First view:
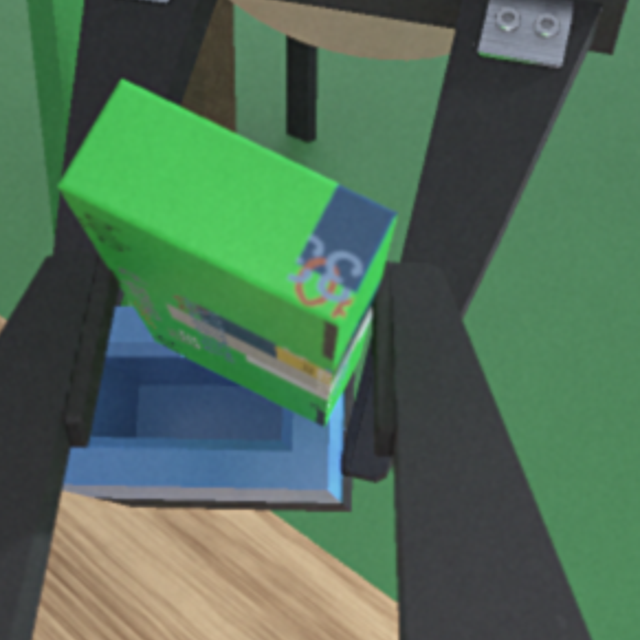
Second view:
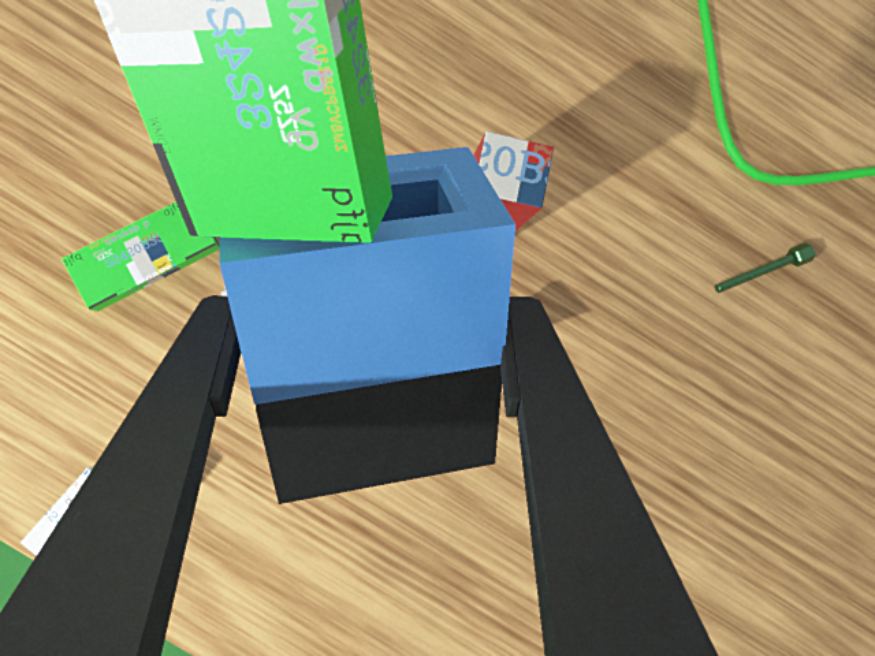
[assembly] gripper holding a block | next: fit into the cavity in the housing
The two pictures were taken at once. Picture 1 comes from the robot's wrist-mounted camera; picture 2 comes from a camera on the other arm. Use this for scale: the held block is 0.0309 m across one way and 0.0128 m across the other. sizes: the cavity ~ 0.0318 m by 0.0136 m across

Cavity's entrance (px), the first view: [185, 395]
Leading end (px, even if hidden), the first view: [257, 350]
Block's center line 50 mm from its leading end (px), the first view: [241, 267]
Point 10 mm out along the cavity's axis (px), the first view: [172, 385]
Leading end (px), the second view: [292, 218]
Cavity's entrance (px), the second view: [359, 197]
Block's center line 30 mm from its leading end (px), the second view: [239, 30]
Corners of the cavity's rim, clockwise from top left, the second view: [265, 189], [438, 169], [456, 206], [269, 229]
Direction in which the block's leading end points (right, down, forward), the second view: [0.12, 0.75, 0.65]
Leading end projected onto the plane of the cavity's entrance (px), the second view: [294, 227]
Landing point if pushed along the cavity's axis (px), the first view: [259, 352]
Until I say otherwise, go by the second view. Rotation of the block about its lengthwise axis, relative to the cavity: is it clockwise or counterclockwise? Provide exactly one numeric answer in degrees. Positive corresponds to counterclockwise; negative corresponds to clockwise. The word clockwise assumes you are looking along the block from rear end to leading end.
-25
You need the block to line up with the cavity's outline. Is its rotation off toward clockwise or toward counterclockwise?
It's off toward clockwise.
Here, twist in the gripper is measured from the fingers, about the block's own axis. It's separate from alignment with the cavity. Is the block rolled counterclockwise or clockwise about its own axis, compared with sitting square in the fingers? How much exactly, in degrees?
Clockwise, 25 deg
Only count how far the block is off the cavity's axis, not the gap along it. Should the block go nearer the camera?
No
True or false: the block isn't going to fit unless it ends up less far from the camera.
False
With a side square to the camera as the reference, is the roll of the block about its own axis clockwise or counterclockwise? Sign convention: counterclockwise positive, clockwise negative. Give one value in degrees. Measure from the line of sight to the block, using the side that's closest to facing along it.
-29
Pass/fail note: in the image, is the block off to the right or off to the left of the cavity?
Off to the left
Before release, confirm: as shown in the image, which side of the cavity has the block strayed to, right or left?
Left
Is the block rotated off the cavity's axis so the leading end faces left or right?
Right
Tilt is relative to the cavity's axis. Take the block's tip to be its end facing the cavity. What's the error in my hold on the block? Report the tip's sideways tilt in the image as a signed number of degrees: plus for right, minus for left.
6°
